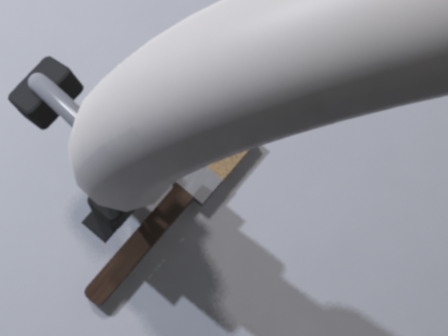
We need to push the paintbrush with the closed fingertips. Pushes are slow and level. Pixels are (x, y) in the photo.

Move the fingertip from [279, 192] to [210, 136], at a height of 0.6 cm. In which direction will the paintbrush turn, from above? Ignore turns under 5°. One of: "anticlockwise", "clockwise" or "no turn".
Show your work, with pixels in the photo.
In the photo, it goes mostly left.
The center of mass is at [178, 198].
The push's line passes above the center of mass.
Pushing left, above the center of mass, turns it counterclockwise.
Answer: anticlockwise
